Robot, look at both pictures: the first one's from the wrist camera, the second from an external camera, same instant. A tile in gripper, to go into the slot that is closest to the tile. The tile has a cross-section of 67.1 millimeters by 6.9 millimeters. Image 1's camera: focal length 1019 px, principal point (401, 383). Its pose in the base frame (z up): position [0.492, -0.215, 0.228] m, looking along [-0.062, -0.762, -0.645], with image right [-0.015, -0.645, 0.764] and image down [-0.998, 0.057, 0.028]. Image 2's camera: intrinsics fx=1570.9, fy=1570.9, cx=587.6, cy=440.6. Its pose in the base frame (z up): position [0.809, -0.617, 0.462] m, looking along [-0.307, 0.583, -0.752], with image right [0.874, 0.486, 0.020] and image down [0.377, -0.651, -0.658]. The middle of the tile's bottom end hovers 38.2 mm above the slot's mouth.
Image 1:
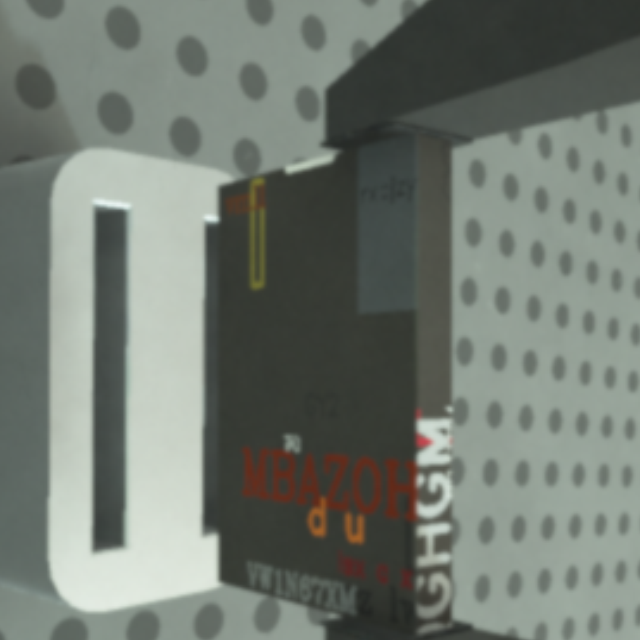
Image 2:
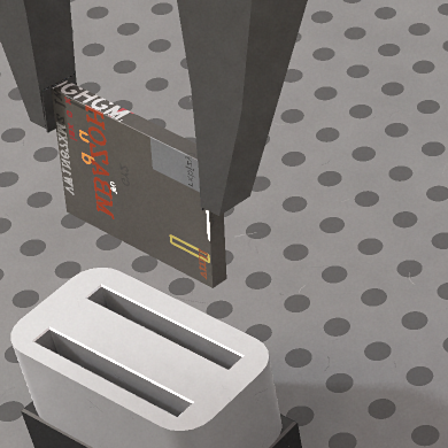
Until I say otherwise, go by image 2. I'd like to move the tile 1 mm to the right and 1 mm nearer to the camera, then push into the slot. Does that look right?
Not yet. That move goes the wrong way. Tilt the tile's tail end 7.4° to the left and 3.7° nearer to the camera, pivoting on its leading end. Shift the tile 1 mm to the left and 1 mm nearer to the camera. Then guide it straight in.

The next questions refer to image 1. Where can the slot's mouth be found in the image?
(111, 378)

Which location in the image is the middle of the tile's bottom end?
(234, 383)

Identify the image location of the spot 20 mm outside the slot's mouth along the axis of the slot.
(174, 381)

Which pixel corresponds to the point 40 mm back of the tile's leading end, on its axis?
(387, 383)

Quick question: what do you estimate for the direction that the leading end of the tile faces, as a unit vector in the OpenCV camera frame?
[-0.67, 0.00, 0.75]

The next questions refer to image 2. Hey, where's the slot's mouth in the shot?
(163, 326)

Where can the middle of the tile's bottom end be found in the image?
(145, 245)

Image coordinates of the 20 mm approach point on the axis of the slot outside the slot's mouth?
(152, 285)

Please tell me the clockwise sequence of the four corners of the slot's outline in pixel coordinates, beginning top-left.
(86, 297), (101, 285), (242, 355), (228, 368)

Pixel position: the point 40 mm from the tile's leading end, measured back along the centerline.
(136, 146)

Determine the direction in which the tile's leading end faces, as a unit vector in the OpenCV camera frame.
[-0.12, 0.73, 0.67]

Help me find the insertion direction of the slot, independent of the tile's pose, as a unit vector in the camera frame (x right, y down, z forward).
[-0.02, 0.66, 0.75]

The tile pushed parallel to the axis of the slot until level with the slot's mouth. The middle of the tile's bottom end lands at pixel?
(165, 324)

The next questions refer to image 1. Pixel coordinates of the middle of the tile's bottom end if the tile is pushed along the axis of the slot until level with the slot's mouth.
(106, 378)
